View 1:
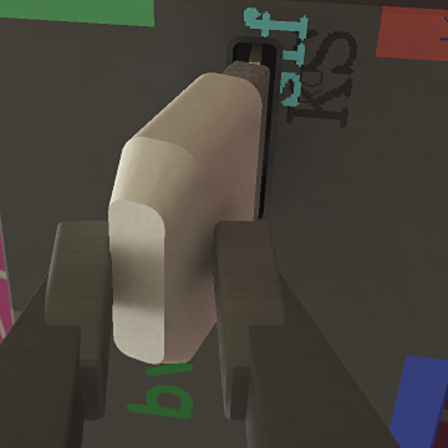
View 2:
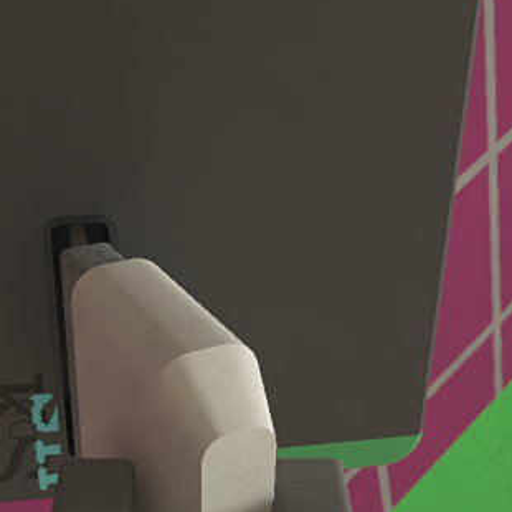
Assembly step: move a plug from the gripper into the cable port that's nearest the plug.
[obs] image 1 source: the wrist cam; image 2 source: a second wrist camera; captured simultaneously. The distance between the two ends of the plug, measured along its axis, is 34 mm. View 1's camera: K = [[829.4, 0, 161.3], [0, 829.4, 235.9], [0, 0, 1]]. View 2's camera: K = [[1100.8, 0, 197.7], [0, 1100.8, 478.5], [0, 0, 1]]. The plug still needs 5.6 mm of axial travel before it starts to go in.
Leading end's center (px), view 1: (245, 155)
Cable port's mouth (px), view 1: (249, 136)
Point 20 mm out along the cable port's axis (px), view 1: (236, 207)
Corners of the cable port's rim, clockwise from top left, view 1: (233, 41), (277, 44), (262, 220), (224, 216)
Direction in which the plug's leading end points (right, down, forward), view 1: [0.44, -0.51, 0.74]
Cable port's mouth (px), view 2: (87, 347)
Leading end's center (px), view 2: (91, 369)
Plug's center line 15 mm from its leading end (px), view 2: (146, 434)
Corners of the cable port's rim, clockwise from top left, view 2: (49, 225), (108, 221), (119, 453), (68, 458)
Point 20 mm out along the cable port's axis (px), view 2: (105, 440)
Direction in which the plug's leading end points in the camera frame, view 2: [-0.44, -0.51, 0.74]
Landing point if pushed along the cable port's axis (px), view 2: (87, 345)
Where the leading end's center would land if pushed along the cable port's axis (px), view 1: (249, 138)

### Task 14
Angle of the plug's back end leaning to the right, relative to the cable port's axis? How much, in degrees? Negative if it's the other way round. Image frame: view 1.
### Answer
-16.1

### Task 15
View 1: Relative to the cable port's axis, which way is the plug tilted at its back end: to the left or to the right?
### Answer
Left

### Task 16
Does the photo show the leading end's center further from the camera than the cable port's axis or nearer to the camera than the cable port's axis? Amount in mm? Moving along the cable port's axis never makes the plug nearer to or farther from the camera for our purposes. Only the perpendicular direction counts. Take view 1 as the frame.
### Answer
0 mm
